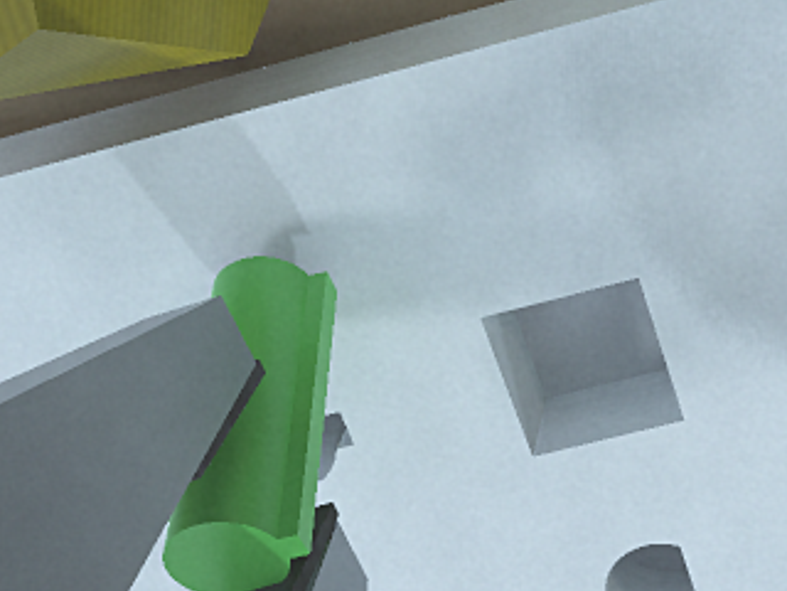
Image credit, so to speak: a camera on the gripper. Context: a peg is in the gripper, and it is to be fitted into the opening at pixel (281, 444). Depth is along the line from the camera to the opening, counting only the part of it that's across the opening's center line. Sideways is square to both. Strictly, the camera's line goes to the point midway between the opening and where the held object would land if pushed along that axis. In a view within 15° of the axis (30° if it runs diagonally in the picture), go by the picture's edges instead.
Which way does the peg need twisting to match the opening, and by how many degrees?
Counterclockwise, 3°

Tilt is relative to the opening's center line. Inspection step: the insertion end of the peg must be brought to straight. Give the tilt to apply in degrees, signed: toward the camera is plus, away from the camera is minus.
-12°

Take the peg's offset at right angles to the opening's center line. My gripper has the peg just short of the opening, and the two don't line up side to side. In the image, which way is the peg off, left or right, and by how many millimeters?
Left, 8 mm

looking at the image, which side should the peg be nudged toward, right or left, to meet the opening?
right

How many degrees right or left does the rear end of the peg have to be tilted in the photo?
15° left.

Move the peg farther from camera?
Yes
